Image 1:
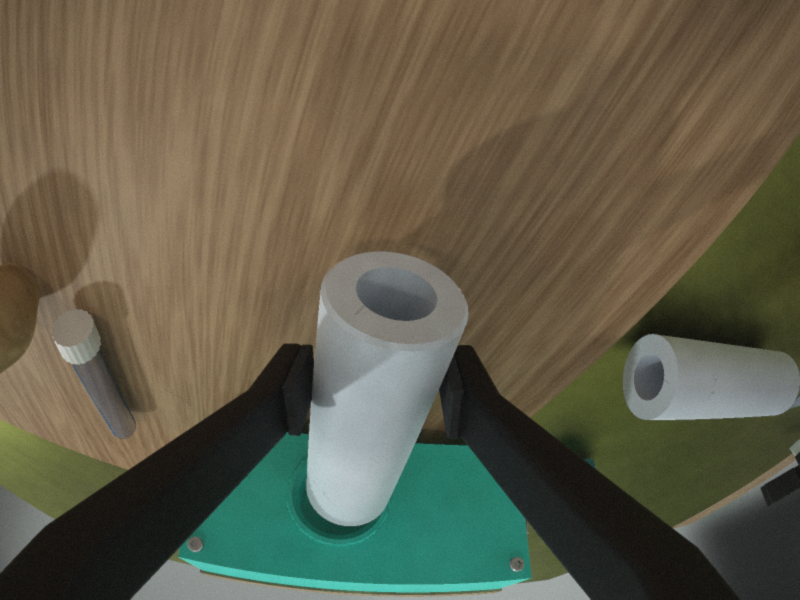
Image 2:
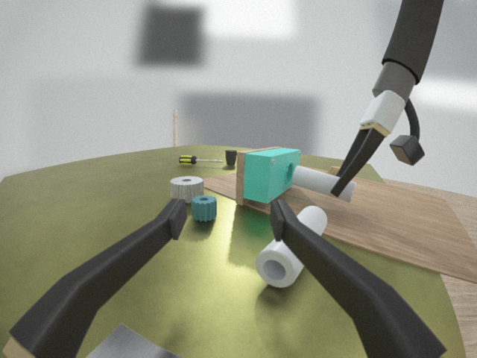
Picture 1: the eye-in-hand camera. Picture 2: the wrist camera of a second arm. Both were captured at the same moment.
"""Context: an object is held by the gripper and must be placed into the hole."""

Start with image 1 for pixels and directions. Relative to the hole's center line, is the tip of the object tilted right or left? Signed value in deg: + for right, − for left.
-2
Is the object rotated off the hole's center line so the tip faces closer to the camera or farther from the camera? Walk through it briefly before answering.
If it were straight, the object would be seen about 19° from end-on
It's seen about 25° from end-on
Its tail end leans 25 - 19 = 6° farther from the camera, so its tip points closer to the camera
Answer: Closer
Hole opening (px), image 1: (338, 495)
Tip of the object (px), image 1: (348, 487)
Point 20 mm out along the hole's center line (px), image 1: (340, 475)
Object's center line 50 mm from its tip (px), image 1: (371, 395)
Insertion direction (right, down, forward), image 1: [-0.15, 0.69, 0.71]
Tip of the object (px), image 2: (295, 175)
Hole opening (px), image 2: (290, 173)
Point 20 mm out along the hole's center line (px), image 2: (304, 176)
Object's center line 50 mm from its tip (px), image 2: (331, 185)
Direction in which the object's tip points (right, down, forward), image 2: [-0.80, -0.27, 0.54]
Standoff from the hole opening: 8.8 mm
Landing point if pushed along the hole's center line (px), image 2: (289, 174)
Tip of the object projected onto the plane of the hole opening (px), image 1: (347, 495)
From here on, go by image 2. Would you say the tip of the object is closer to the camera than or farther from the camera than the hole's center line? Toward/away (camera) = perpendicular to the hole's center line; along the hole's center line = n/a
Closer
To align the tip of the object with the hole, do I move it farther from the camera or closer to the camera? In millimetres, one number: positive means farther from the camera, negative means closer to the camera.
2.8
